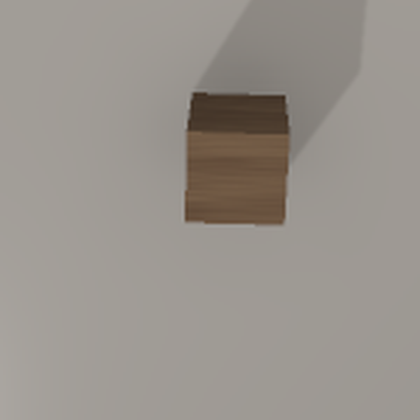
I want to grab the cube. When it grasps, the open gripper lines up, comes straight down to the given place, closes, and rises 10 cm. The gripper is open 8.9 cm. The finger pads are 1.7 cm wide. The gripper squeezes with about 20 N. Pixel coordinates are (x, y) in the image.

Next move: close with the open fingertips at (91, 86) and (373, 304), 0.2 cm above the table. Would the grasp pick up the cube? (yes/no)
no
